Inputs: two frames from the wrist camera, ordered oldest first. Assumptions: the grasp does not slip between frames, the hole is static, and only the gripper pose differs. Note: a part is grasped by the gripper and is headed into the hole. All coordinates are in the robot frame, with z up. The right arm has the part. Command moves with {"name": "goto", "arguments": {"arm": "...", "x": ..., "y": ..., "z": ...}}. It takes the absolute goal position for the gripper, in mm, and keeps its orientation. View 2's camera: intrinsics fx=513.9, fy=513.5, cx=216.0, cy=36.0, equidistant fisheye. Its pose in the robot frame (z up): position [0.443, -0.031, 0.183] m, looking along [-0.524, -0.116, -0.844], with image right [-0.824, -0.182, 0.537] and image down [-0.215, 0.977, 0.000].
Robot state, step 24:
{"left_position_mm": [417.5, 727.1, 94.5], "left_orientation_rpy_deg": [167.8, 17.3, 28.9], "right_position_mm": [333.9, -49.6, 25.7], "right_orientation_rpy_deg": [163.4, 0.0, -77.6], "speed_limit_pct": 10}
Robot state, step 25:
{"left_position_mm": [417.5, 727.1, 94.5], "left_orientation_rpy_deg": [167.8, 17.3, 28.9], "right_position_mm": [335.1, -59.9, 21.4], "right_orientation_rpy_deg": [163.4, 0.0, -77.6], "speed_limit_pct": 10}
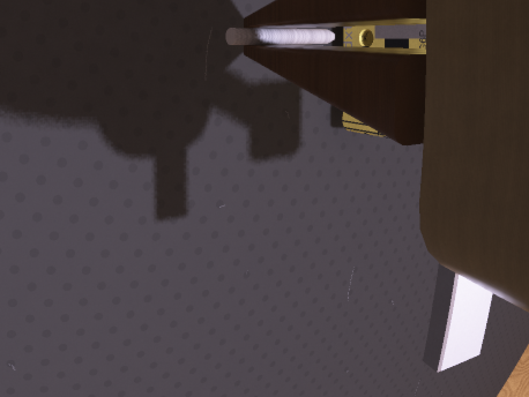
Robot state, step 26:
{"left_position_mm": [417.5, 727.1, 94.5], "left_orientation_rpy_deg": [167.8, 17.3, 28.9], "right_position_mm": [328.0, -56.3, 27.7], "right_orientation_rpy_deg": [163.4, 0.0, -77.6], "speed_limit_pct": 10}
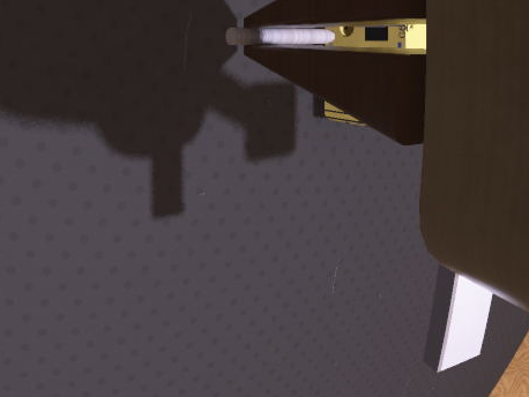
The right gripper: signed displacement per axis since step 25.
[-7.1, 3.6, 6.3]
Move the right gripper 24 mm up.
{"name": "goto", "arguments": {"arm": "right", "x": 328.0, "y": -56.3, "z": 51.7}}
